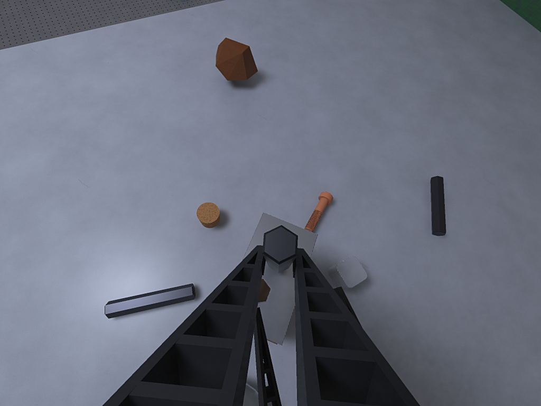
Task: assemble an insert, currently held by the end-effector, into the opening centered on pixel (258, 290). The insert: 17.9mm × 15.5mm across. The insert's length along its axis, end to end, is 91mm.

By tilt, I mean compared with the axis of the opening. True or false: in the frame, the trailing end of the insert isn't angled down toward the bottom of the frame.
False
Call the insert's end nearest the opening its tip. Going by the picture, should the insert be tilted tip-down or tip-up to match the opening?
tip-down
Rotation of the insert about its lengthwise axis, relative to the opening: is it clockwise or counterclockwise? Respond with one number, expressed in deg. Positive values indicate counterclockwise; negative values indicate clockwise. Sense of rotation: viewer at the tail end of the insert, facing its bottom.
17
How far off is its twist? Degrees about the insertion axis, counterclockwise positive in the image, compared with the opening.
+17
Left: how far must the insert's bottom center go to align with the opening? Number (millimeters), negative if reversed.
15.8
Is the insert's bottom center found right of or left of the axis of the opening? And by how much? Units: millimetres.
right, 15.8 mm
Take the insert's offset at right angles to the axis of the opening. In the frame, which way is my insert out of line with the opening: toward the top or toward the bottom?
top
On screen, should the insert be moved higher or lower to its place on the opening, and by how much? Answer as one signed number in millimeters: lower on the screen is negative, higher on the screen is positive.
-21.6 mm
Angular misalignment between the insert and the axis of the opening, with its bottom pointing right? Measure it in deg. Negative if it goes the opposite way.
8
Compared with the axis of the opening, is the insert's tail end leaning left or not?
yes
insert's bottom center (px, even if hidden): [279, 261]
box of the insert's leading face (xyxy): [270, 252, 287, 271]
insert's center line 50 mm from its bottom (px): [279, 254]
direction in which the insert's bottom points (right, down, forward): [0.03, 0.29, 0.96]
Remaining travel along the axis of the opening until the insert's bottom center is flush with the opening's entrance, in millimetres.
Can't tell exactly from nearly end-on: probably 0 to 8 mm. A side view would settle it.
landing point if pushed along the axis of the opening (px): [278, 262]
